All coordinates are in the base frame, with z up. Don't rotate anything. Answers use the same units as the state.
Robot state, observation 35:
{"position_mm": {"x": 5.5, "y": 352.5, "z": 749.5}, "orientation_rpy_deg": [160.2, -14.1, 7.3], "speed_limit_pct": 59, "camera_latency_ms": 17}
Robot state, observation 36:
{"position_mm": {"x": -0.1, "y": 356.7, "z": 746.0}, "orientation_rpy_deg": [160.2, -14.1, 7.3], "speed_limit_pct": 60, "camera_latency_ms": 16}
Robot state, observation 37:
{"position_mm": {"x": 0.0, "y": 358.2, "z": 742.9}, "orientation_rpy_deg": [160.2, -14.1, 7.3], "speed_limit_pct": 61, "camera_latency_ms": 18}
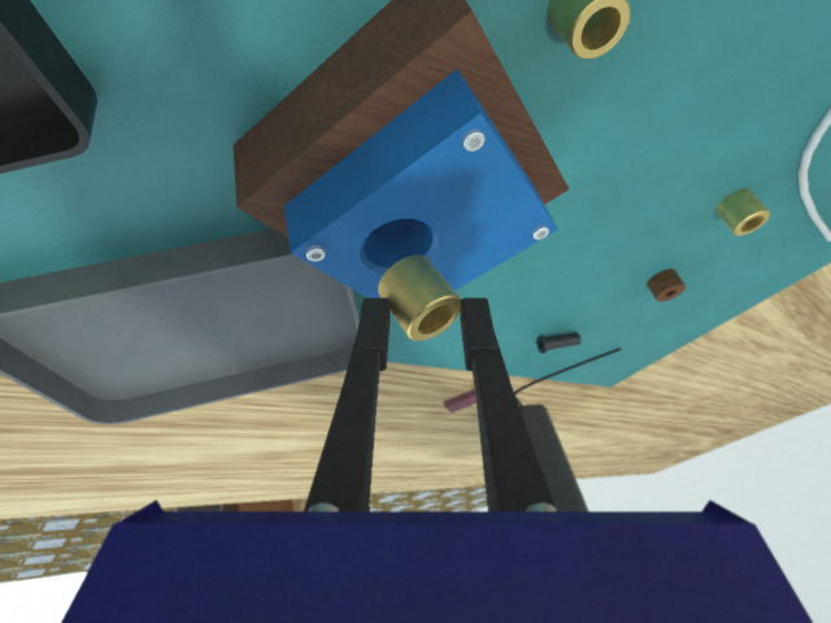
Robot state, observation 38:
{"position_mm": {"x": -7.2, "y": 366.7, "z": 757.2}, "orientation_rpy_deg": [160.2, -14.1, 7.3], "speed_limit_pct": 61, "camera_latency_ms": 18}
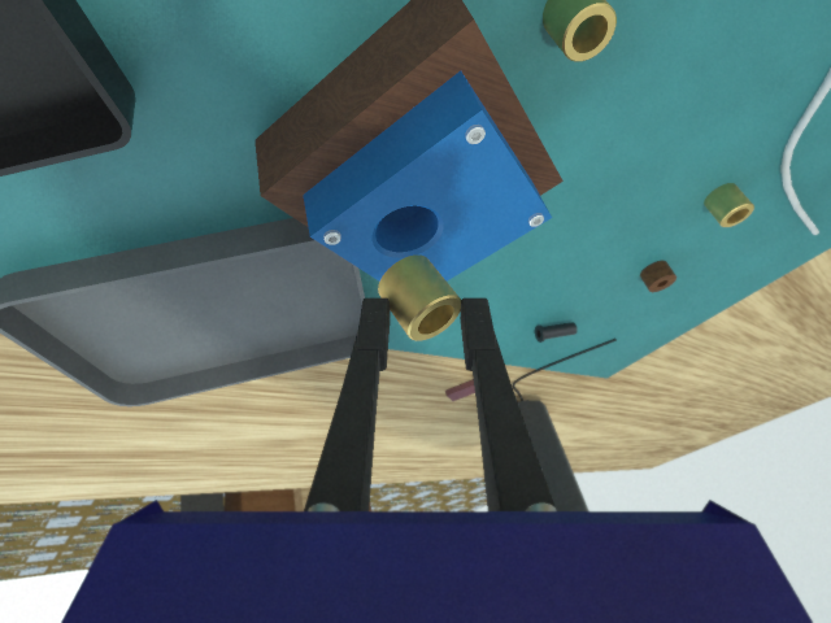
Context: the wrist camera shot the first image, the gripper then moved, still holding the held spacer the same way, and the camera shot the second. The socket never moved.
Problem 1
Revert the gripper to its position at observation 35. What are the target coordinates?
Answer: {"x": 5.5, "y": 352.5, "z": 749.5}
